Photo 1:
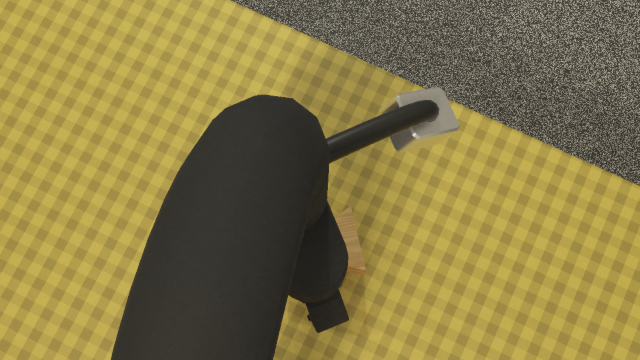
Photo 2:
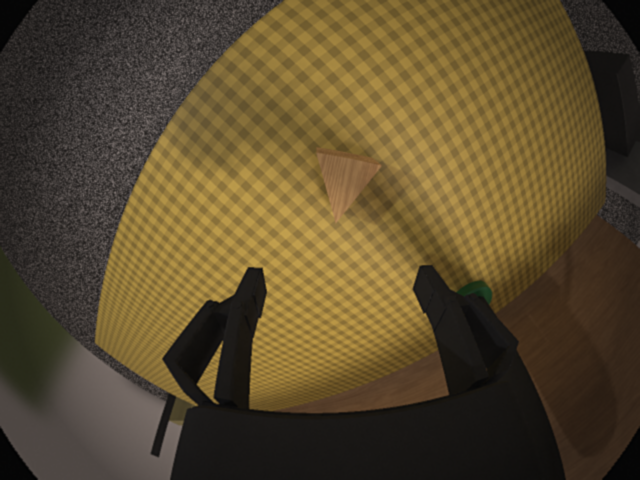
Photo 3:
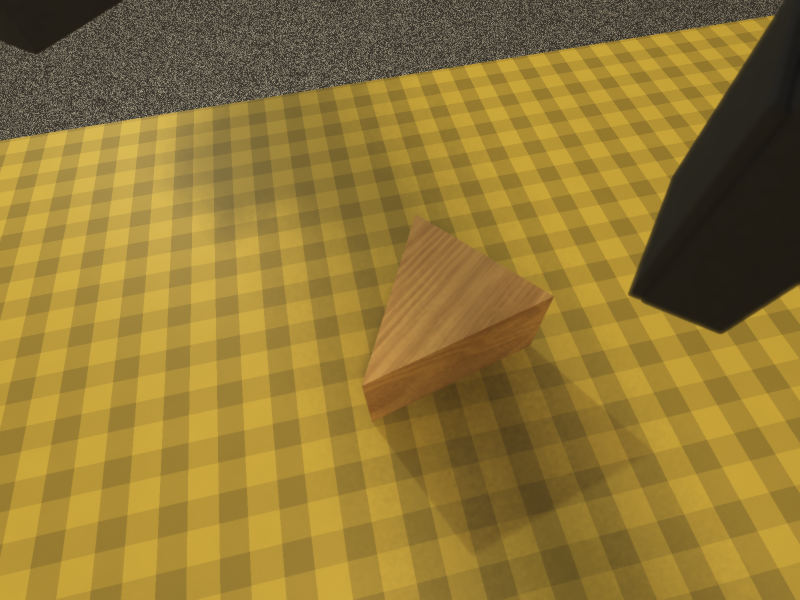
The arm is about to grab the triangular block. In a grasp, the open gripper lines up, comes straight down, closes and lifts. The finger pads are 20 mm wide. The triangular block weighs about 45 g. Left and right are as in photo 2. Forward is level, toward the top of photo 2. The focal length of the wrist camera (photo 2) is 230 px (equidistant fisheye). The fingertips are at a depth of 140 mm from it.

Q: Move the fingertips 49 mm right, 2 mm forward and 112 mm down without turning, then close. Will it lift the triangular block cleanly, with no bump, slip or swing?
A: No

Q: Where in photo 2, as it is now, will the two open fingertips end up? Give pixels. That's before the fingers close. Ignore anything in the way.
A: [332, 206] and [419, 208]

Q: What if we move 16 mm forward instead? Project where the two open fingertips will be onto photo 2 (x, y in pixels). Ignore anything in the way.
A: [261, 259] and [421, 258]

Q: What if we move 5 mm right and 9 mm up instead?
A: [270, 290] and [427, 286]

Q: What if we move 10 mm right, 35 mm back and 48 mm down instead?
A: [291, 274] and [399, 272]

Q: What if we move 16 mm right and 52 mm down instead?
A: [296, 237] and [411, 237]

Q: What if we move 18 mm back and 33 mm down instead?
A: [275, 270] and [397, 268]

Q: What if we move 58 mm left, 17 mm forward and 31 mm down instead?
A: [197, 233] and [325, 232]

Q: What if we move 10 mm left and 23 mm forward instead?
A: [242, 248] and [409, 247]

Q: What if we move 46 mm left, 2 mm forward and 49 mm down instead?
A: [223, 238] and [340, 238]
